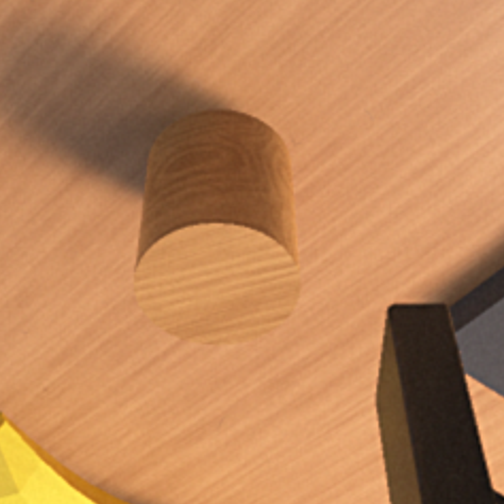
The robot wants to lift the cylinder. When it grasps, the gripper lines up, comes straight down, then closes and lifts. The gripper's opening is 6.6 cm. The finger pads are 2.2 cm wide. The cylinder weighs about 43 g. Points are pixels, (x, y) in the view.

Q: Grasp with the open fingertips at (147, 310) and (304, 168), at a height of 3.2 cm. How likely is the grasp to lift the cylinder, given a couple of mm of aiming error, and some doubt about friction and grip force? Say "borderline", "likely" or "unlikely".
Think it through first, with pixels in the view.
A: Way in: clear.
The fingers overlap it by 1.8 cm from their tips.
Width at the pads: 4.2 cm
Once gripped, the pads press on it head-on.
Weight: about 43 g
Center of mass: (218, 224), 0.1 cm horizontally from the middle of where it's gripped
The pads can hold that.
Answer: likely
